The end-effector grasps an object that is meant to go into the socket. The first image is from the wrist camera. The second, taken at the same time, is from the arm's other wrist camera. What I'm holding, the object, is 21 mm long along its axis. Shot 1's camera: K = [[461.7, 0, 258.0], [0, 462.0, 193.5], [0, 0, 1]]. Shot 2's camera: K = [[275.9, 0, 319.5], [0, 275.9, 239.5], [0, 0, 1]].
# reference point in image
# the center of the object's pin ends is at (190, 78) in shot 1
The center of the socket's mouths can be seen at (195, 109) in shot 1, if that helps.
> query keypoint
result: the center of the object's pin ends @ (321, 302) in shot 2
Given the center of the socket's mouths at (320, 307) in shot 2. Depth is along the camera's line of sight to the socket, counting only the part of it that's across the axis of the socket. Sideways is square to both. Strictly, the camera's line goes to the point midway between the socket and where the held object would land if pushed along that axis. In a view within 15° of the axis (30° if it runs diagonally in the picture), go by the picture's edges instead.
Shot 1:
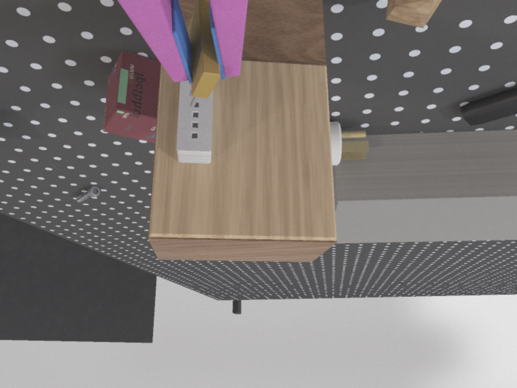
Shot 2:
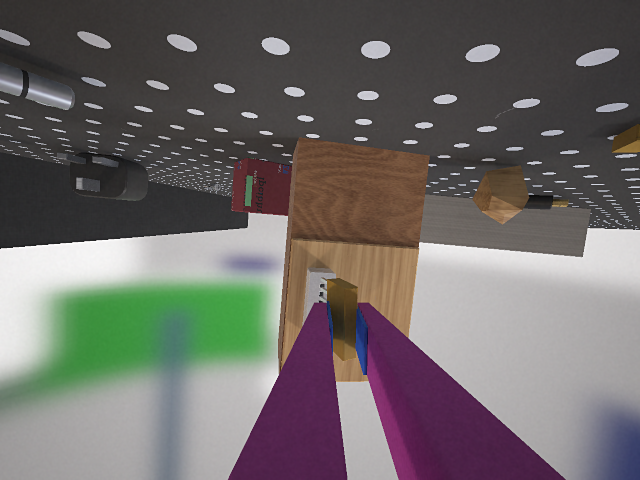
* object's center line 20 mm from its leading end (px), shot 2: (349, 323)
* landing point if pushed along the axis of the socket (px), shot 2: (317, 295)
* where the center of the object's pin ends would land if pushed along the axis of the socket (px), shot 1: (191, 95)
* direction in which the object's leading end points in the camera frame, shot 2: [-0.41, -0.10, 0.91]
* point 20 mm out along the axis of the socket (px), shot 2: (330, 327)
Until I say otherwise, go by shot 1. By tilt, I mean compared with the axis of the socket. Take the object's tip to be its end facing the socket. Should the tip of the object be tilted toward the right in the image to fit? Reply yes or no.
yes
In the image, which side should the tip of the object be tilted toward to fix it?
Right
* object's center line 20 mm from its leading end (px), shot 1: (208, 37)
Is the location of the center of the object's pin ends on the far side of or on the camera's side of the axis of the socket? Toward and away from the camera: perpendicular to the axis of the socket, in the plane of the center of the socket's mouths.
far side
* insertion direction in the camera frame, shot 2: [-0.17, -0.10, 0.98]
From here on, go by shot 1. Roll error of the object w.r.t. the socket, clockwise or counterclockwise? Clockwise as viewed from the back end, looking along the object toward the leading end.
counterclockwise
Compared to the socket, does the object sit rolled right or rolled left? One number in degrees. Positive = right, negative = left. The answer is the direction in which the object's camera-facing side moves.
5
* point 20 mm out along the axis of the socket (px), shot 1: (194, 72)
